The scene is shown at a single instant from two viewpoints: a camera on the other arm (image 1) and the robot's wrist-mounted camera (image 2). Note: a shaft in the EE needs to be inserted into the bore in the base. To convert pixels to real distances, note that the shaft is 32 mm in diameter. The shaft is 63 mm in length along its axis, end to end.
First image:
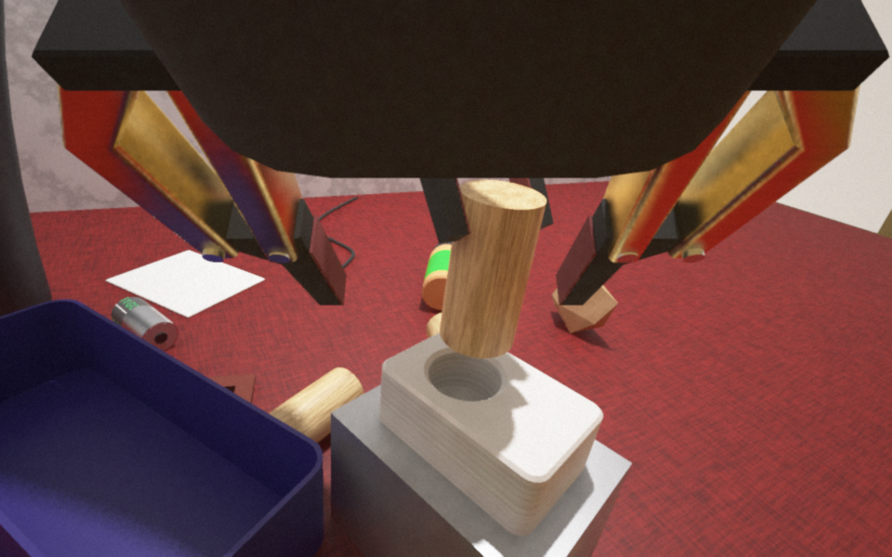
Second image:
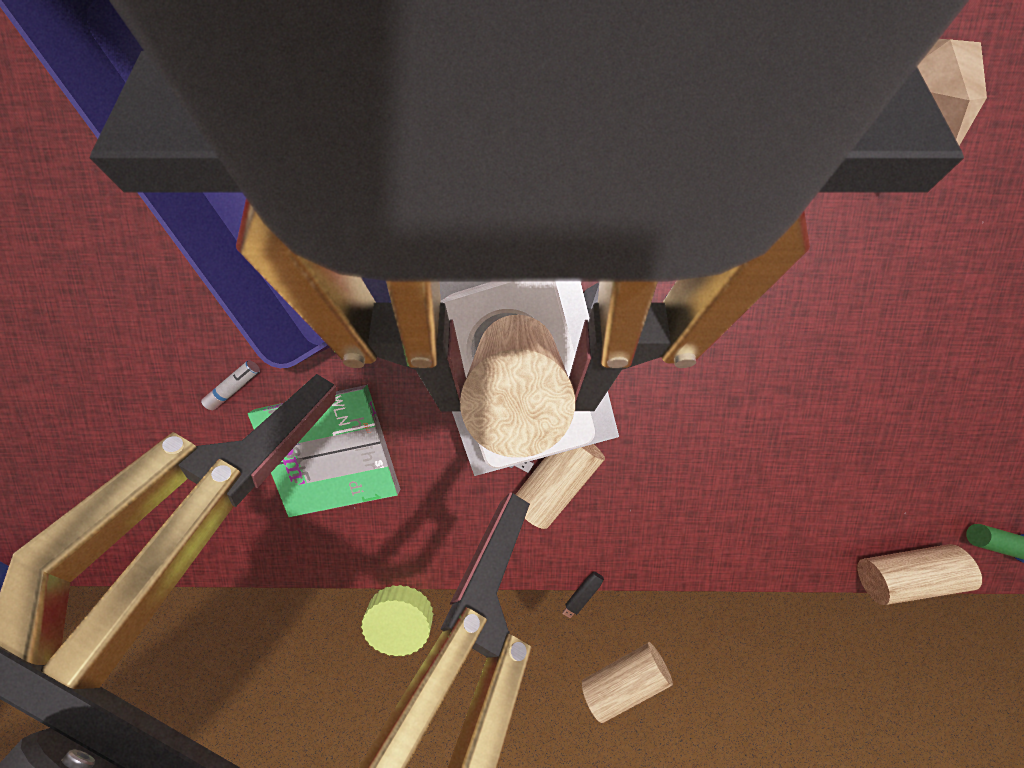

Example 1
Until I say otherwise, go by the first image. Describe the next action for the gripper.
Move the shaft 1.8 mm to the left and 4.2 mm nearer to the camera. Then guide it straight in.
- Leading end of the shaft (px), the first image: [476, 334]
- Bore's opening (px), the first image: [465, 371]
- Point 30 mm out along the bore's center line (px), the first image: [475, 314]
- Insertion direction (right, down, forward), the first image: [-0.12, 0.88, 0.46]
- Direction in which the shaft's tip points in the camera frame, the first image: [-0.12, 0.87, 0.48]
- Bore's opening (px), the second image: [507, 350]
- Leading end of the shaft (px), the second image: [517, 353]
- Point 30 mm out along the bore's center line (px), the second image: [506, 365]
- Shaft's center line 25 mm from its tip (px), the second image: [517, 369]
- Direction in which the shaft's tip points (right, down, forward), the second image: [0.01, -0.29, 0.96]
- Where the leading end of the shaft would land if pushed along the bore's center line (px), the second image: [516, 345]
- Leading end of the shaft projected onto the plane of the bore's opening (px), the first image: [470, 366]
